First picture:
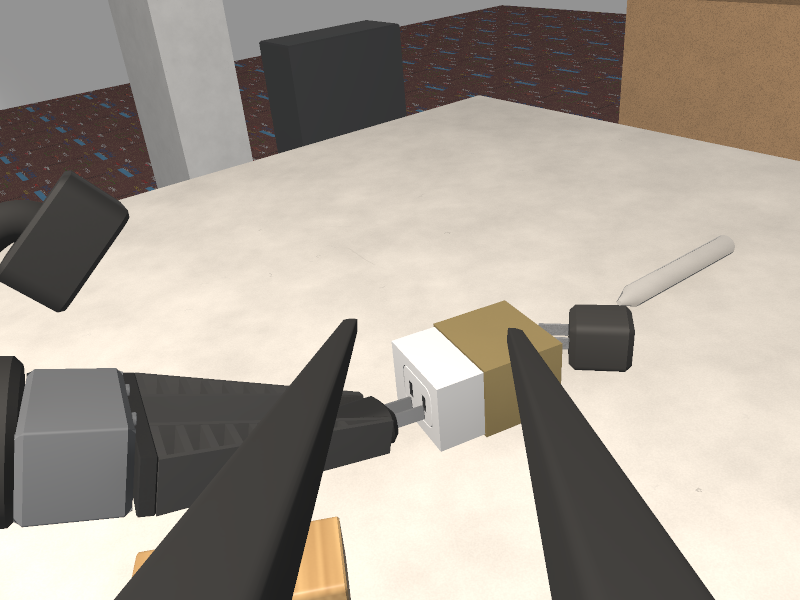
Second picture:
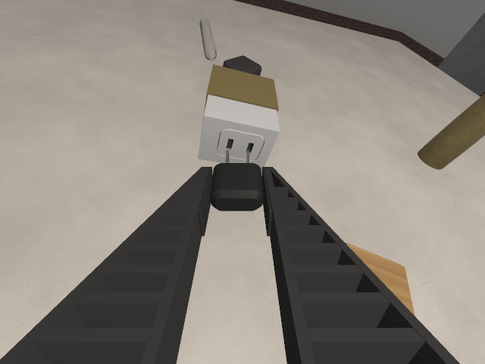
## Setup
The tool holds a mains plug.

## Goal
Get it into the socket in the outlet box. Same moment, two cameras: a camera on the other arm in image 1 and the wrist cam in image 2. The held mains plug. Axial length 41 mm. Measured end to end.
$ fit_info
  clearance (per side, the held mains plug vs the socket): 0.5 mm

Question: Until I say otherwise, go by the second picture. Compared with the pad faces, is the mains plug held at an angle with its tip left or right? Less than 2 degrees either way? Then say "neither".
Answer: neither

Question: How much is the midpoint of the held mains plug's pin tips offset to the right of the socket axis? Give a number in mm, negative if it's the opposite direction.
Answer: -1.2

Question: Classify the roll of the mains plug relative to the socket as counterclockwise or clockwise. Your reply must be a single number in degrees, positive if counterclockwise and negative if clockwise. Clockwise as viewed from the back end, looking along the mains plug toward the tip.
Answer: +14

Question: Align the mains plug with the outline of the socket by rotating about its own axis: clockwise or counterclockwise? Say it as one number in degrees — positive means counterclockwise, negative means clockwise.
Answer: -14

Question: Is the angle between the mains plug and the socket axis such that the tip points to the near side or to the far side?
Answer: far side

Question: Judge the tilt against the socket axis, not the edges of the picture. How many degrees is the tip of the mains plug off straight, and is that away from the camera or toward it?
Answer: 3°, away from the camera

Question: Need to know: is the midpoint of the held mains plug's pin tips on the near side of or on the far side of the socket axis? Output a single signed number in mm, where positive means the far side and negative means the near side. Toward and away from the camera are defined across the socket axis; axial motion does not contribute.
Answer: +6.1
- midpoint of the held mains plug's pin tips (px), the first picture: (417, 407)
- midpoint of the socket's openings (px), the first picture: (417, 396)
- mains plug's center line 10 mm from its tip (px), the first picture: (397, 413)
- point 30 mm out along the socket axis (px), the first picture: (356, 418)
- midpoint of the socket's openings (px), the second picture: (239, 146)
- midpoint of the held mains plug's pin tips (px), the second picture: (237, 153)
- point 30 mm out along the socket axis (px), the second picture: (238, 183)
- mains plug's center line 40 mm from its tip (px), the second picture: (236, 203)
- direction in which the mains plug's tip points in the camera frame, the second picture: [0.00, -0.71, 0.70]
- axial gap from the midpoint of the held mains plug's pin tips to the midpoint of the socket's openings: 0.4 mm
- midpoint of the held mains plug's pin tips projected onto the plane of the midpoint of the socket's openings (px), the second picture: (237, 153)
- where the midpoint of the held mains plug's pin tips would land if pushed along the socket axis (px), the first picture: (418, 407)

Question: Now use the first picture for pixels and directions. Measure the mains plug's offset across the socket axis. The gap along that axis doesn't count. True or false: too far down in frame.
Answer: True

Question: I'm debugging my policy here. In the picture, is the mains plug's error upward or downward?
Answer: Downward
